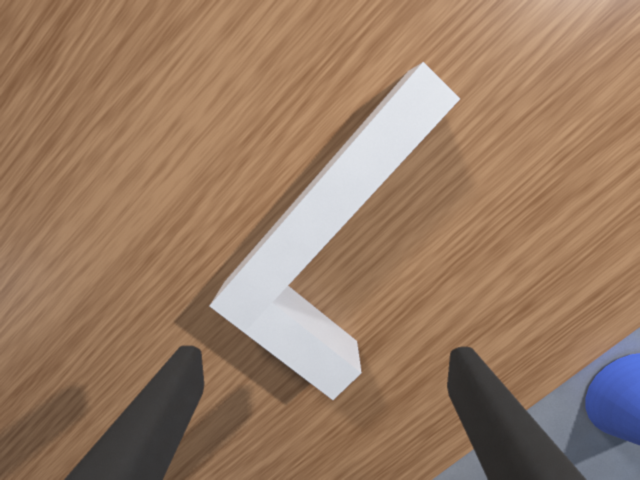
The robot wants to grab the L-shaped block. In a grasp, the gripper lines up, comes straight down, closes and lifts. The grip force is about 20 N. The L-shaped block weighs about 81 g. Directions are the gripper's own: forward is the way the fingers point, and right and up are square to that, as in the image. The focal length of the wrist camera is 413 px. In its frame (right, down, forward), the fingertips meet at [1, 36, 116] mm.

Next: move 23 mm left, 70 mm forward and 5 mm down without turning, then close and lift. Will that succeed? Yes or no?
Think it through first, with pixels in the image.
Open fingertips: [196, 287] and [350, 288]
Their height above the table: 14 mm
Way in: clear.
The fingers overlap it by 13 mm from their tips.
Width at the pads: 33 mm
Once gripped, the pads press on it about 20° from head-on.
Weight: about 81 g
Center of mass: [319, 244], 35 mm horizontally from the middle of where it's gripped
The pads can hold that.
Answer: Yes

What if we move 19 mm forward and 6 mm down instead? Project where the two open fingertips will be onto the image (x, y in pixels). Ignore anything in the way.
[221, 351] and [430, 352]

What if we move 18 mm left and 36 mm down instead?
[155, 471] and [380, 473]

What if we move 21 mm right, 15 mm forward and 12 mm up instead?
[282, 306] and [508, 306]
